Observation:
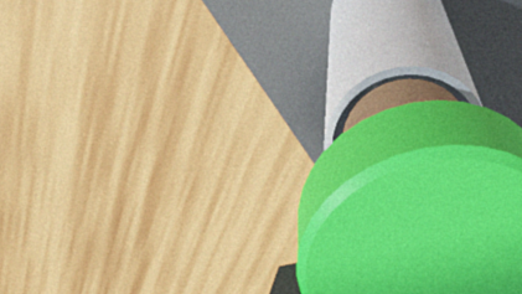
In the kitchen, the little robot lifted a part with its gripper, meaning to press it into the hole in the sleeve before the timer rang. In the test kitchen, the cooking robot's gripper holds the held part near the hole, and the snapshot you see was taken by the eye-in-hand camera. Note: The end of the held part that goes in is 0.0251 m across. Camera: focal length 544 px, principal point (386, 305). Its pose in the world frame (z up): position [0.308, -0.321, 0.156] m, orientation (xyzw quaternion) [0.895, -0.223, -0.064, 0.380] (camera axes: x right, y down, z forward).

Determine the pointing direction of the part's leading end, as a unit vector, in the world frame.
[-0.03, 0.05, -1.00]
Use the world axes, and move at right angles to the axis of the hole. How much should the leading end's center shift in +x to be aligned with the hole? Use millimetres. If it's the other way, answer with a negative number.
-0.6
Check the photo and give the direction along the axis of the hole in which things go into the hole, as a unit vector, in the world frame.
[0.00, 0.00, -1.00]
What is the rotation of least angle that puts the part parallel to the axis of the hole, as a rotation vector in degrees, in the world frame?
[-3, -2, 0]
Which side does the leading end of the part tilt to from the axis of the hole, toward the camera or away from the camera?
toward
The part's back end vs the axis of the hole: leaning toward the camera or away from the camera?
away
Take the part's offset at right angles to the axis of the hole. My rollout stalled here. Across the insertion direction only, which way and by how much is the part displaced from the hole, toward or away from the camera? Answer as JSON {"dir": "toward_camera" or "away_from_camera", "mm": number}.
{"dir": "toward_camera", "mm": 1.9}
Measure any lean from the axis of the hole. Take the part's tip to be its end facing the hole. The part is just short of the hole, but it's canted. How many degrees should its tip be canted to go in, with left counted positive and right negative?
-2.4°
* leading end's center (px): (405, 141)
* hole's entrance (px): (407, 149)
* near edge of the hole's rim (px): (395, 75)
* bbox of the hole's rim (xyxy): [332, 74, 481, 211]
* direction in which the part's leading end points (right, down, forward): [-0.10, -0.73, 0.68]
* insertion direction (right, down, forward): [-0.06, -0.71, 0.70]
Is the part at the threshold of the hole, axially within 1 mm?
yes
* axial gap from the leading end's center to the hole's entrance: 0.7 mm
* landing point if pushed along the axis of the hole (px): (405, 139)
